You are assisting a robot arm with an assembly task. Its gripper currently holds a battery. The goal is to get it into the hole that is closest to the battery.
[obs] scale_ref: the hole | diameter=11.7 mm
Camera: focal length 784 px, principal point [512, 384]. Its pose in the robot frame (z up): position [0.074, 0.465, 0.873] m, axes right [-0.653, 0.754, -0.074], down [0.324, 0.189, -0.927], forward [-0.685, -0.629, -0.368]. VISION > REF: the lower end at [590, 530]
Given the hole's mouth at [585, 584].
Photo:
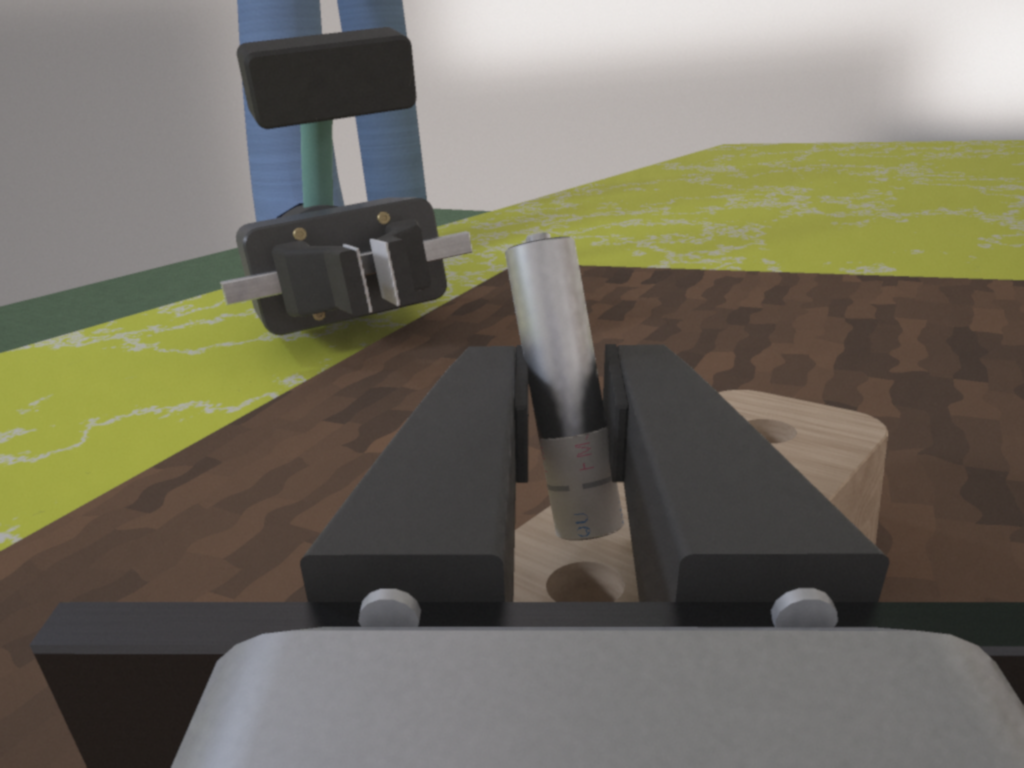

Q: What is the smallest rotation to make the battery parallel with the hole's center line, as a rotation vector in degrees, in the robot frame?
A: [-17, 9, 0]
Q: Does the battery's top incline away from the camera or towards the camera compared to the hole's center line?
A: away
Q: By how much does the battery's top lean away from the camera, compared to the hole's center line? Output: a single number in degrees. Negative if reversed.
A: 18
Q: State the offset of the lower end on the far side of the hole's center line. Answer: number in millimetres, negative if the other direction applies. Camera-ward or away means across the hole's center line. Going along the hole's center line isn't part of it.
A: 4.9
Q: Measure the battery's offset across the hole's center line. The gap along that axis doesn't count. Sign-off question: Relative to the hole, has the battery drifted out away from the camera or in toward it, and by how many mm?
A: Out away from the camera, 4.9 mm
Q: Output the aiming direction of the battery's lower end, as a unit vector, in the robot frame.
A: [0.16, 0.29, -0.94]
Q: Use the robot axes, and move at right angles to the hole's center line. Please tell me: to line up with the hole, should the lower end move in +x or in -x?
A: +x
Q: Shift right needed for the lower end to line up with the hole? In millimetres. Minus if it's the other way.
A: -1.2
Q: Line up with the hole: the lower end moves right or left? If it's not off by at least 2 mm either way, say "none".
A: none
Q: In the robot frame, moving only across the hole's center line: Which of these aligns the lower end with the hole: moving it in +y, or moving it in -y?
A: +y
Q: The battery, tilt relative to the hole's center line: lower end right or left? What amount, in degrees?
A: 7 deg right
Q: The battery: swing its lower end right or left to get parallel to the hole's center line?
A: left
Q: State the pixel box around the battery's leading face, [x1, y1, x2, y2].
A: [557, 521, 623, 541]
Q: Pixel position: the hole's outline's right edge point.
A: [624, 583]
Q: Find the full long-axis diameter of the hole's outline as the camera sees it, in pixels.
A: 79
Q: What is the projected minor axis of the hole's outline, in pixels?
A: 48
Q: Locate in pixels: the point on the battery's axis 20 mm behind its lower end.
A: [567, 401]
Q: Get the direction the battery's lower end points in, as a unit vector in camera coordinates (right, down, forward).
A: [0.18, 0.98, 0.06]
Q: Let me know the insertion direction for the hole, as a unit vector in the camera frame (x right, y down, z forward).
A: [0.07, 0.93, 0.37]
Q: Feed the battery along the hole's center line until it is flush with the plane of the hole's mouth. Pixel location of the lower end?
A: [591, 565]
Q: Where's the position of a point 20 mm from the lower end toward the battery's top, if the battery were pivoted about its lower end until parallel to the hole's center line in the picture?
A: [585, 410]
